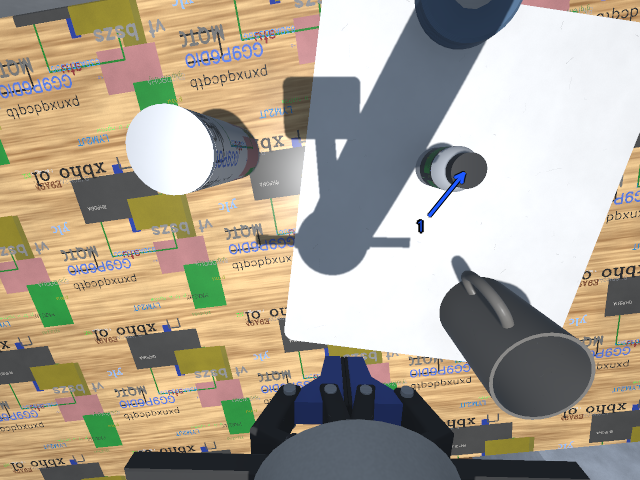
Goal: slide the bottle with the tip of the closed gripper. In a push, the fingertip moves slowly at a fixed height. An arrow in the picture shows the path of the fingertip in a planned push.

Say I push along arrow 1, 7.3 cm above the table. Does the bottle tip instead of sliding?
Yes.

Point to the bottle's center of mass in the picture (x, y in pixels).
(447, 168)
